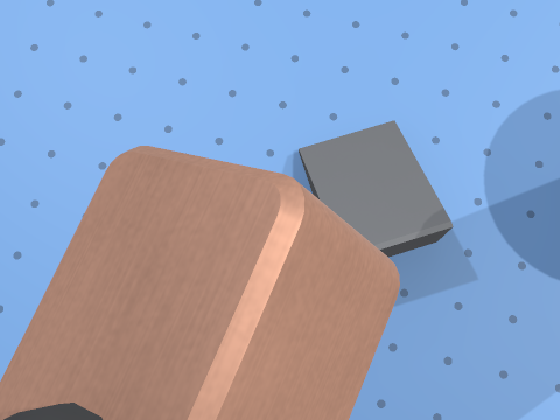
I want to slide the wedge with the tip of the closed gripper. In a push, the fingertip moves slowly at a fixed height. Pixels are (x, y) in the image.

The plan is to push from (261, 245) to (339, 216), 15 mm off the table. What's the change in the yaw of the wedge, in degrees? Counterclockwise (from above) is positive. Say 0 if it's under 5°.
0

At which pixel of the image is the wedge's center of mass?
(375, 206)
